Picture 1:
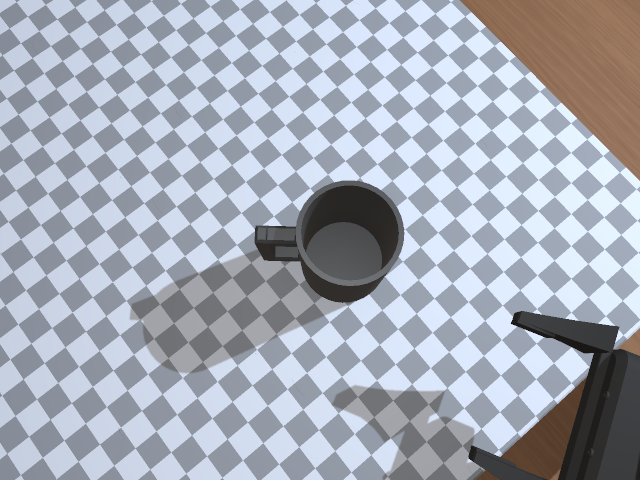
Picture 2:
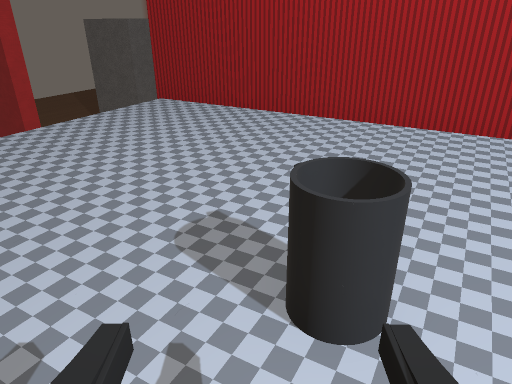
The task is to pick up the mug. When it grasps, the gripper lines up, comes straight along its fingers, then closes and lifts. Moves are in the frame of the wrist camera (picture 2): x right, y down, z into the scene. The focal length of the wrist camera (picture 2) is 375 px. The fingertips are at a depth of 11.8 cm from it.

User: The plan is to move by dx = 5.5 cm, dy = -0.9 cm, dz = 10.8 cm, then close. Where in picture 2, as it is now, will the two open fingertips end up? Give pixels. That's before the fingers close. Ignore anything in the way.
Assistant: (281, 251) and (411, 251)

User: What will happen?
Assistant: It's held firmly, and lifts cleanly.

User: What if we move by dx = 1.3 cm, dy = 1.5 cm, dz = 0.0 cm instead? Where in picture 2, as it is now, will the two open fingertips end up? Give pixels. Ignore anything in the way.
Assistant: (172, 382) and (420, 383)

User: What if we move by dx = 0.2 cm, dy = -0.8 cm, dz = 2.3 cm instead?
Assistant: (156, 291) and (364, 292)

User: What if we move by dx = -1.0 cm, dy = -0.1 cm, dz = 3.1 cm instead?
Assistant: (133, 302) and (330, 303)

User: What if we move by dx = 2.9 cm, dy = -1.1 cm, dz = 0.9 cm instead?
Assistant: (226, 293) and (456, 293)

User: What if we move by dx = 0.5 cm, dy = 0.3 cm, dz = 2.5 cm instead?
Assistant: (166, 319) and (371, 320)
